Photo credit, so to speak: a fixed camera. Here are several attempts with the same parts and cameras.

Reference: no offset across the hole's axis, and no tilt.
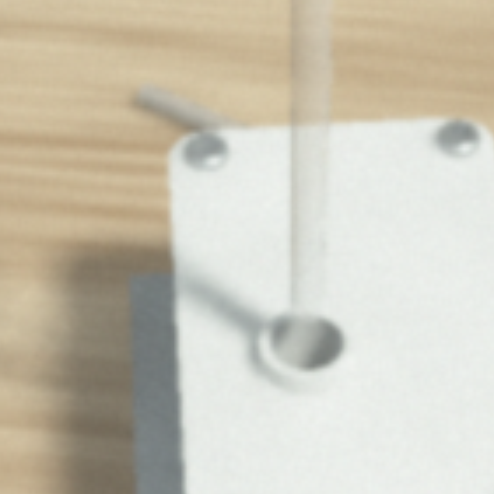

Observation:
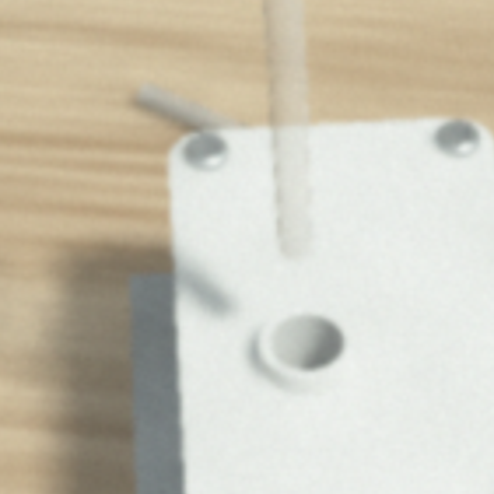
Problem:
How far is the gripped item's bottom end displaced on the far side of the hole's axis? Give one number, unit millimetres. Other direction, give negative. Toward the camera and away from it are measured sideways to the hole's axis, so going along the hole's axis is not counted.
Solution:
0.7

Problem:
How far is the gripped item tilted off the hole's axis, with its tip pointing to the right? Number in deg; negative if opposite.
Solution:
3

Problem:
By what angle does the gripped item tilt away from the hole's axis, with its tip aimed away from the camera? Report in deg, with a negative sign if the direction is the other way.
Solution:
-11
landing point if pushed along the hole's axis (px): [295, 338]

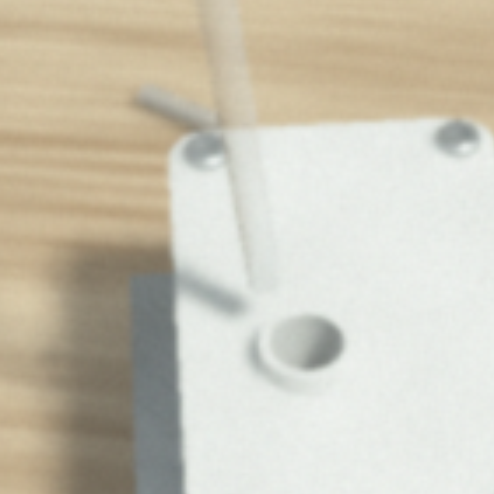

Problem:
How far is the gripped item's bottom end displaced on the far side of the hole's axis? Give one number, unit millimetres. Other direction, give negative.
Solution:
5.9

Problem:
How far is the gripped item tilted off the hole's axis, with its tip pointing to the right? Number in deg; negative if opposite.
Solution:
6

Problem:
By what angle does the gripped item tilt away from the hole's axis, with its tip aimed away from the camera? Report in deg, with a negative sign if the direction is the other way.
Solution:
0
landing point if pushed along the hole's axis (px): [265, 309]

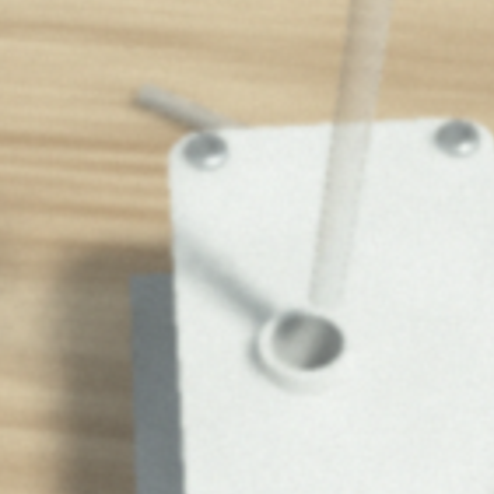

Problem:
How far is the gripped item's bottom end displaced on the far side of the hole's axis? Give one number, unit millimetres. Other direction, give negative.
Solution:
0.6

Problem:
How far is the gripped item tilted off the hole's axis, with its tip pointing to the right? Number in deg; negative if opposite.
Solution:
-5

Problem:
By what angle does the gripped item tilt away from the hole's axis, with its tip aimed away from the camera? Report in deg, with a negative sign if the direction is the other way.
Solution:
0
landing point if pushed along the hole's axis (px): [324, 339]

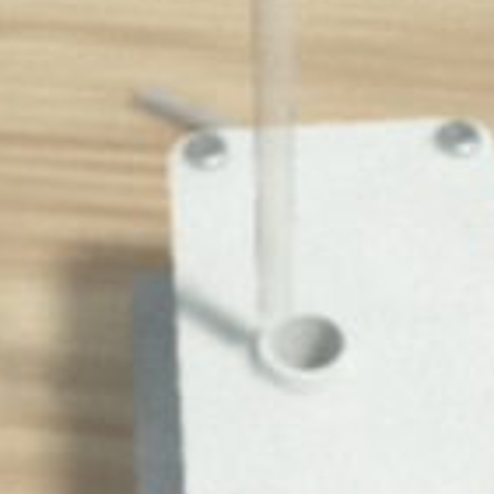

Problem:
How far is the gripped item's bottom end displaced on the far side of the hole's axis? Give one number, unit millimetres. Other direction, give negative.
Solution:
-0.1

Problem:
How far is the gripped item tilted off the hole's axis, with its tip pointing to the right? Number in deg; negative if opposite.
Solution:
0

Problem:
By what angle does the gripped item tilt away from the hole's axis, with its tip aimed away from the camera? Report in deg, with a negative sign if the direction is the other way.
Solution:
0
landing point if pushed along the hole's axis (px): [274, 342]

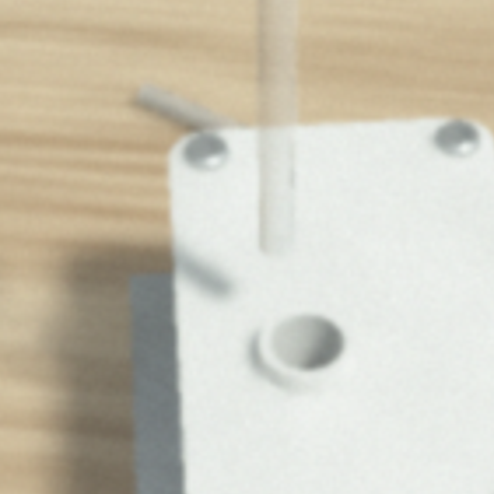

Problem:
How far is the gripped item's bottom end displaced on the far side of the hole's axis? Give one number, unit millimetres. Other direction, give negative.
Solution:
6.4

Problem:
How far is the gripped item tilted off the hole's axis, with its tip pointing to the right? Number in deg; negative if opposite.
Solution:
0

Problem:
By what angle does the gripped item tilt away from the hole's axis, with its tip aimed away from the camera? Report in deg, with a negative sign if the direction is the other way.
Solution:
0
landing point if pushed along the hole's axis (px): [276, 306]

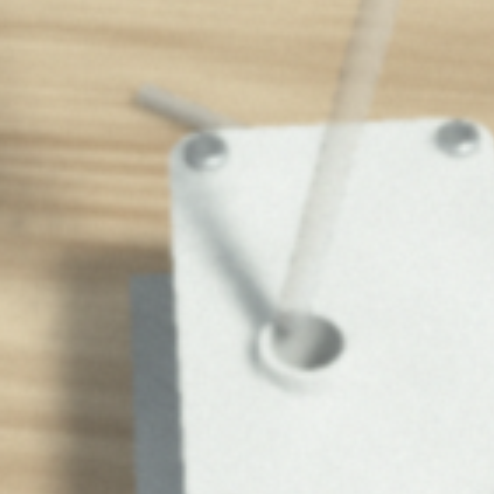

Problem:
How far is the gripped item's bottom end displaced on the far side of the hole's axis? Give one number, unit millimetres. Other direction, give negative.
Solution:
2.7

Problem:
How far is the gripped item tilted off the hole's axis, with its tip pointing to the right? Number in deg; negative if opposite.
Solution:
-12

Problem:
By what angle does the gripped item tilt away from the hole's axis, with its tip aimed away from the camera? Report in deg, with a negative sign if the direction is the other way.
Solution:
-10
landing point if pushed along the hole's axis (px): [291, 327]

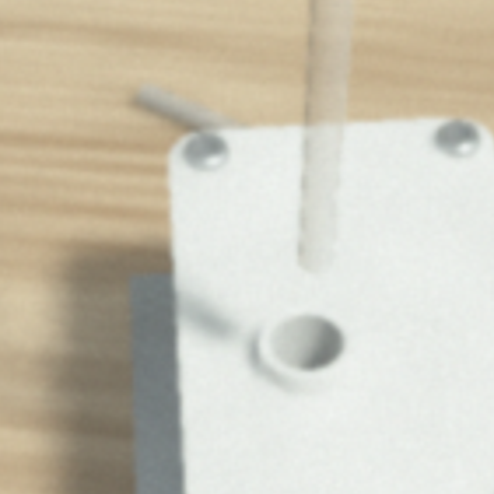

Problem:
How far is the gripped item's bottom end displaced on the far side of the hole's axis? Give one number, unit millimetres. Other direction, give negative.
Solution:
-5.2

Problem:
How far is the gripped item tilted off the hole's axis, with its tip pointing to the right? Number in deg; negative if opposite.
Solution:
-2

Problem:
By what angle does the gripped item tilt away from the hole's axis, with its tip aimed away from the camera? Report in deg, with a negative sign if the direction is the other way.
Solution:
1
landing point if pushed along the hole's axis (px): [314, 372]
